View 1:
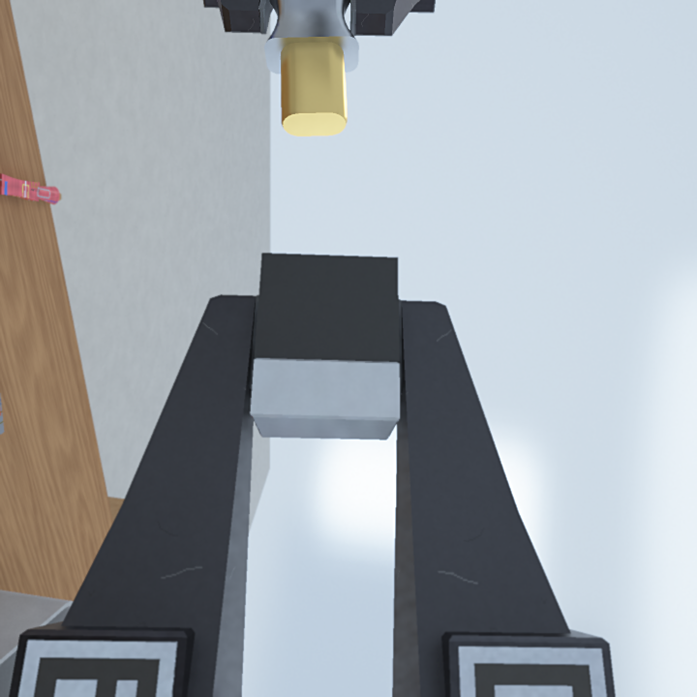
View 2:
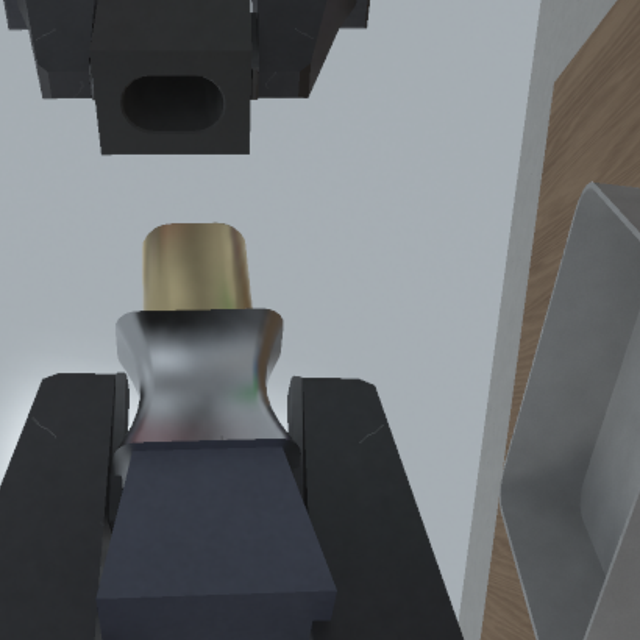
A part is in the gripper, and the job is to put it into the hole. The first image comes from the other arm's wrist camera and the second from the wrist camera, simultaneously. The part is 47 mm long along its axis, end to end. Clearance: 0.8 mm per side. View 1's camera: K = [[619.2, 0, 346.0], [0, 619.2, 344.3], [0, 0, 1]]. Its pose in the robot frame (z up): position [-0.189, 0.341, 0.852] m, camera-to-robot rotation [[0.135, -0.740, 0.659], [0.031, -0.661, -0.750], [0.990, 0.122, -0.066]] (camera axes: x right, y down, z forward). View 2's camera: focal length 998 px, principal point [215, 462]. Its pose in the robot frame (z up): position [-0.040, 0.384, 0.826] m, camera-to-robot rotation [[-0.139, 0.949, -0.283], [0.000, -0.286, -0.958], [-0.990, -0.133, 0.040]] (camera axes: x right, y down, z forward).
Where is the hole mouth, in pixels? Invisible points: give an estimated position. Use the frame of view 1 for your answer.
[329, 276]

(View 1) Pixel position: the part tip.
[314, 124]

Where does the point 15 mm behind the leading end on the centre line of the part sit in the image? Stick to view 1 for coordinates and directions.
[312, 55]

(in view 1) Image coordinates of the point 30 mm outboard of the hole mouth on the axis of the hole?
[334, 118]

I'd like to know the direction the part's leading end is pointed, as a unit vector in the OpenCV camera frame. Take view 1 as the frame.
[0.04, 0.94, -0.33]

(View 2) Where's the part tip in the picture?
[193, 245]

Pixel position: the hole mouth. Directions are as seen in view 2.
[173, 105]

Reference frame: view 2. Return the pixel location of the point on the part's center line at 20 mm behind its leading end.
[201, 378]

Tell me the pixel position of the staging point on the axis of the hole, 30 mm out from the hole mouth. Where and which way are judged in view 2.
[163, 260]

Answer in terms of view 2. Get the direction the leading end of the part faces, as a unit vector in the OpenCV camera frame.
[-0.05, -0.78, 0.62]

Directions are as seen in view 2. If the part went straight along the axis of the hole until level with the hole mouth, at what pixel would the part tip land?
[199, 101]

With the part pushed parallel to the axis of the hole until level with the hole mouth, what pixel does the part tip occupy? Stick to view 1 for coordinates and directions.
[308, 274]

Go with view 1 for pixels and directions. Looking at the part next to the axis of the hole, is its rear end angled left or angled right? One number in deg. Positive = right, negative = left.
-3

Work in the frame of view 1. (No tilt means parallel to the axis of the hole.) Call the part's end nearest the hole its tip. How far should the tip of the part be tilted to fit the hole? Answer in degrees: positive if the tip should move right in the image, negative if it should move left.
-3°

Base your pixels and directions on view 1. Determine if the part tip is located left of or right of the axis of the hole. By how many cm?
Left, 0.33 cm

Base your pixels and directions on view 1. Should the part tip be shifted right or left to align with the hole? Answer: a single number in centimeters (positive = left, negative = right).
-0.33

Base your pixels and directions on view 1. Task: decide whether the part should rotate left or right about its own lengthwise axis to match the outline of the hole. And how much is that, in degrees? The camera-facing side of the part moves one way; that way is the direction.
Right, 1°
